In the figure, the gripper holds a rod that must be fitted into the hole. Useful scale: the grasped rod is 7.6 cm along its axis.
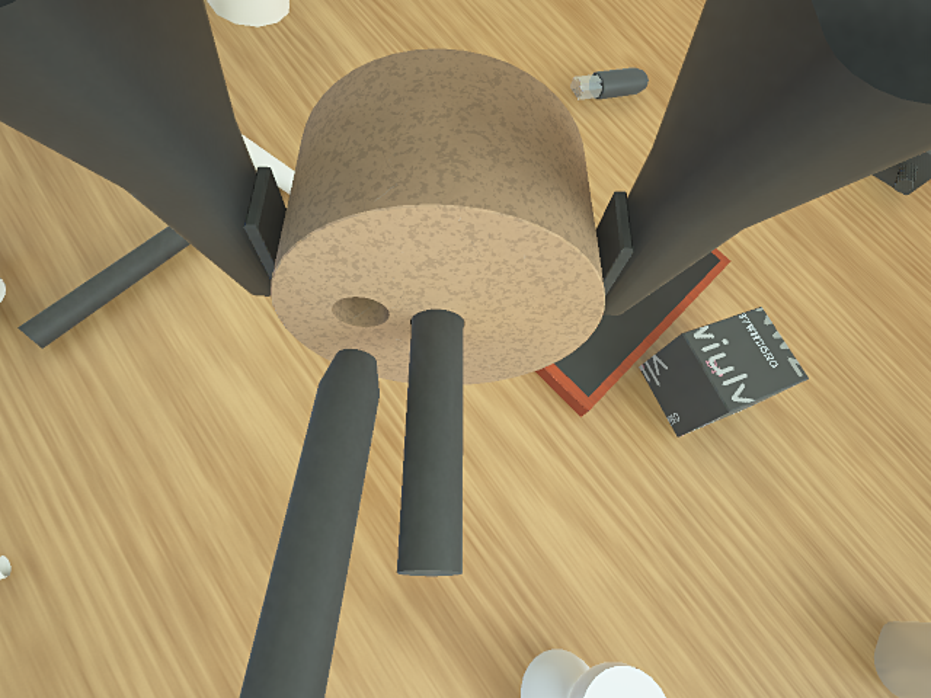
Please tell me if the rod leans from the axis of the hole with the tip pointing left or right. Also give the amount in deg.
Right, 5°

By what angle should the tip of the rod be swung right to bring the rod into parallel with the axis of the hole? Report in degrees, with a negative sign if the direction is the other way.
-5

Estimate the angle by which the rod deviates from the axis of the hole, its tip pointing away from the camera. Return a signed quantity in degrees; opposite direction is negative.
3

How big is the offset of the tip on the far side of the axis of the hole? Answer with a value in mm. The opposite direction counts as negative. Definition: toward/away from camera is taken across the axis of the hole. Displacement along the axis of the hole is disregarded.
-4

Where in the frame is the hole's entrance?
[360, 312]

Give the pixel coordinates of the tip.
[356, 359]

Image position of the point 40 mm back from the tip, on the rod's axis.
[301, 613]

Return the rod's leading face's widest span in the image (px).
42 px

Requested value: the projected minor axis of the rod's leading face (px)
20 px

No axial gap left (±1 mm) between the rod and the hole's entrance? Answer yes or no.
No

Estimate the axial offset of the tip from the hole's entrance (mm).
12 mm

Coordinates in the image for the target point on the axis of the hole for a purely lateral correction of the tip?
[354, 367]

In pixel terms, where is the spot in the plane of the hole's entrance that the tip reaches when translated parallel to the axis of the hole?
[362, 302]

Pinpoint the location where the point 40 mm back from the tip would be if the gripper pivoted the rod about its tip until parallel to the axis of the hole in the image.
[327, 615]
